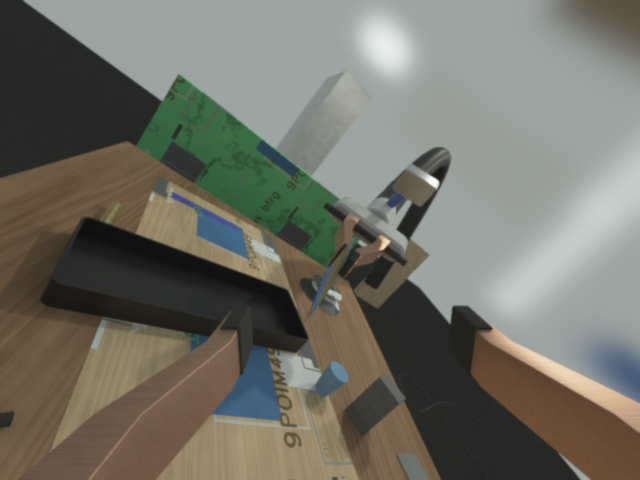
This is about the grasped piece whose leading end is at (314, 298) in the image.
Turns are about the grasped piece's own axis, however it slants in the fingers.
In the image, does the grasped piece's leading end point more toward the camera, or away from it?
toward
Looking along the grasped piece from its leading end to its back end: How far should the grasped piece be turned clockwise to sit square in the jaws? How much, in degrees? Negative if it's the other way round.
12
